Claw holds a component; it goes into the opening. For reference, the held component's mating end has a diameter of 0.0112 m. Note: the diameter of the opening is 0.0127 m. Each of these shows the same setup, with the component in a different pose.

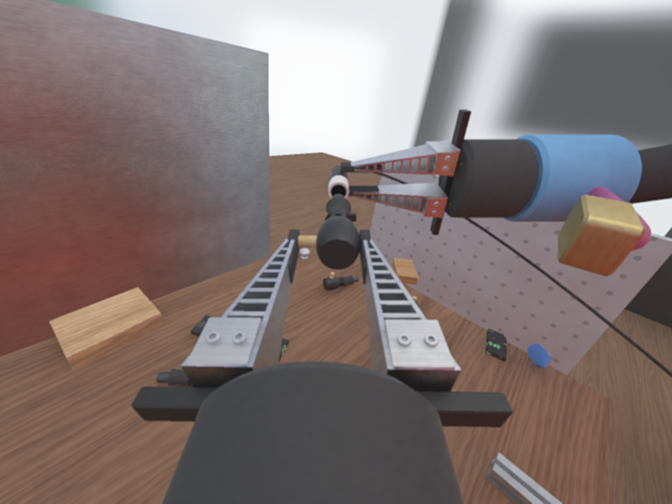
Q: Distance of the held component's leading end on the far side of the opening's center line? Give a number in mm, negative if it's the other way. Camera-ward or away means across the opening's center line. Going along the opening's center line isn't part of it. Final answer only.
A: 0.0
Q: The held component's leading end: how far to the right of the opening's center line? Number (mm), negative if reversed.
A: 0.0
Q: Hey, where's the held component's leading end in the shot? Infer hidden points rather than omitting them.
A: (338, 200)

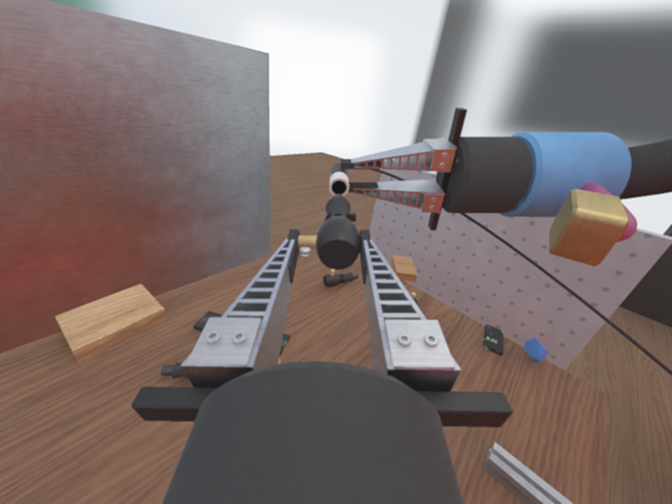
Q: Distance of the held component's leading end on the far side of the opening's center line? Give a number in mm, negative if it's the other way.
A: 0.0
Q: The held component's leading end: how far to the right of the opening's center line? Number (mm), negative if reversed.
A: -0.7
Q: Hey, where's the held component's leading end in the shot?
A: (338, 200)

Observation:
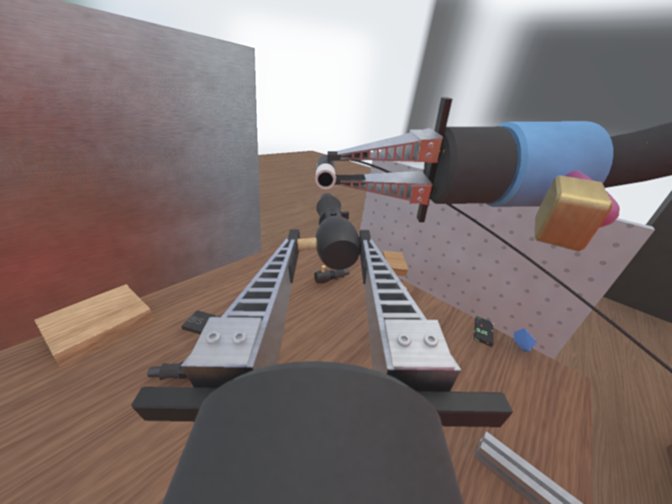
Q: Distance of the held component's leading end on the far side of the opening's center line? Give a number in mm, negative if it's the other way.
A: +5.5
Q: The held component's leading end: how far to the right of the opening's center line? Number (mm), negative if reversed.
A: +1.1
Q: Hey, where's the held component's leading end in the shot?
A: (326, 199)

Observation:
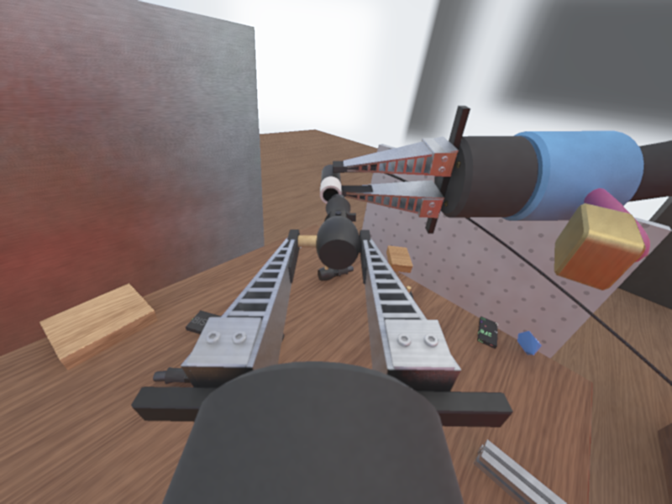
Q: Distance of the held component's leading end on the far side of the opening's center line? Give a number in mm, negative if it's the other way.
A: +1.5
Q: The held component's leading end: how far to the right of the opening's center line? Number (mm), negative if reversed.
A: +5.5
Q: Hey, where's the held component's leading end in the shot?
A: (338, 200)
